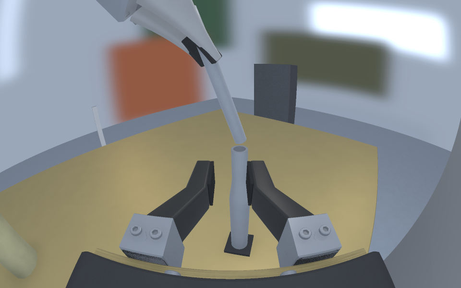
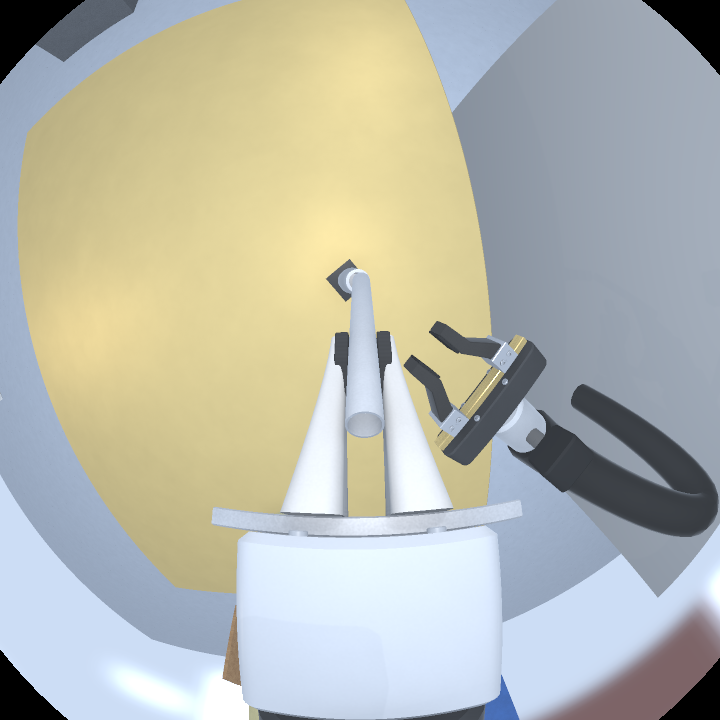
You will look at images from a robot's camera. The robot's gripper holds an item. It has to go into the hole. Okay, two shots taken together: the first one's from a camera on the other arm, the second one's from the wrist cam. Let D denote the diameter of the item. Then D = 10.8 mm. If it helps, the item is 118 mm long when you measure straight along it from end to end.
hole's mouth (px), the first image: (239, 148)
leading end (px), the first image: (240, 140)
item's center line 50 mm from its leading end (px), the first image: (221, 88)
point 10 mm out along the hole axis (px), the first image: (239, 138)
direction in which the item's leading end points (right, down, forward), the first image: [0.33, 0.80, 0.50]
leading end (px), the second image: (361, 280)
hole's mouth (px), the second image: (357, 281)
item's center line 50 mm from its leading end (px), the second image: (362, 315)
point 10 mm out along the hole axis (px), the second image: (359, 281)
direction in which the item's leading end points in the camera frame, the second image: [-0.01, -0.59, 0.81]
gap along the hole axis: 9 mm
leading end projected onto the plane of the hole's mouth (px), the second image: (360, 280)
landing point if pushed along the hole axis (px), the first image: (240, 149)
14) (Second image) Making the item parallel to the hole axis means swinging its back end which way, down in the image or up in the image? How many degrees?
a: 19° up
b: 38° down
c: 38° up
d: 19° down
a
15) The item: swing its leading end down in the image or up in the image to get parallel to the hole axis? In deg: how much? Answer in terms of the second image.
down, 19°
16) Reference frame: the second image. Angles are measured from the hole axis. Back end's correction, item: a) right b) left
a
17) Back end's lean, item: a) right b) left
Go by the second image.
b
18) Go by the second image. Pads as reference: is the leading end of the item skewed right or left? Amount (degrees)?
0°
